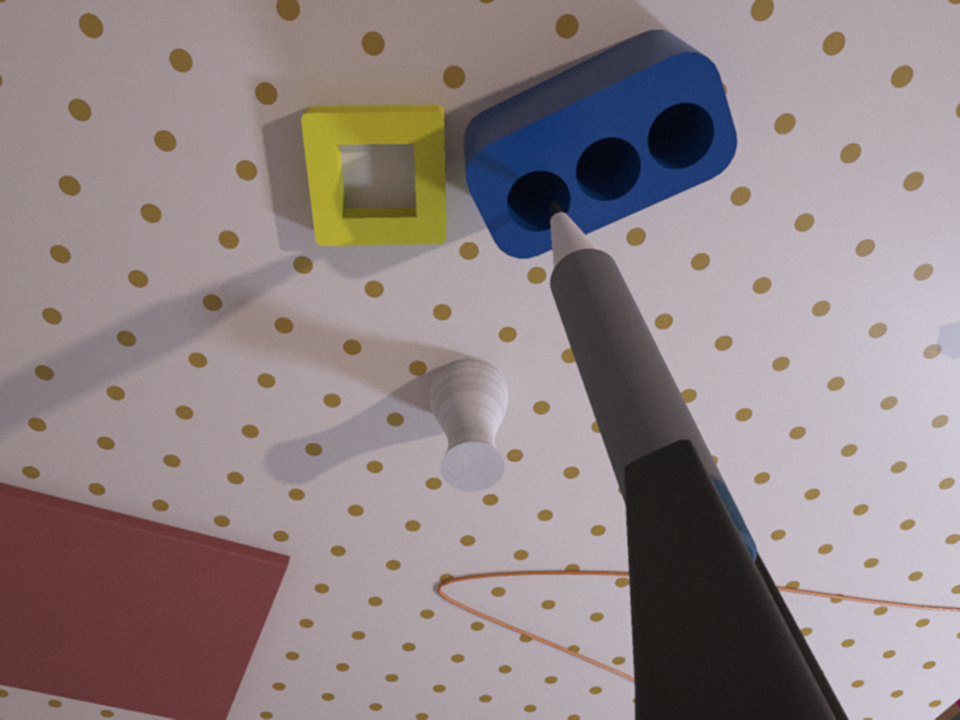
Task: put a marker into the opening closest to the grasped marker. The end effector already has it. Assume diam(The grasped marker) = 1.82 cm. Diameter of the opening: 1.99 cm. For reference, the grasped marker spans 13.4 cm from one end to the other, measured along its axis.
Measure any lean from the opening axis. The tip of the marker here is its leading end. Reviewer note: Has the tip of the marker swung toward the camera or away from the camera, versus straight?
The tip has swung 7° toward the camera.

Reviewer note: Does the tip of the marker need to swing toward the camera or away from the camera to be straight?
The tip needs to swing 7° away from the camera.

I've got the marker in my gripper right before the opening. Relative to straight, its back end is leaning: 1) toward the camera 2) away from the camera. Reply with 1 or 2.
2

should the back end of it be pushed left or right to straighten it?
left

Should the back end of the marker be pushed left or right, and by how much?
Left, 2°

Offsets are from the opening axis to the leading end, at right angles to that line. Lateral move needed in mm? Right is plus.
-4 mm

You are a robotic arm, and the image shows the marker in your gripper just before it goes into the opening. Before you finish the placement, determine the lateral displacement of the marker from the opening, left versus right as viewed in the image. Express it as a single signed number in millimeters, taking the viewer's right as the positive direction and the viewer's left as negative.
+4 mm
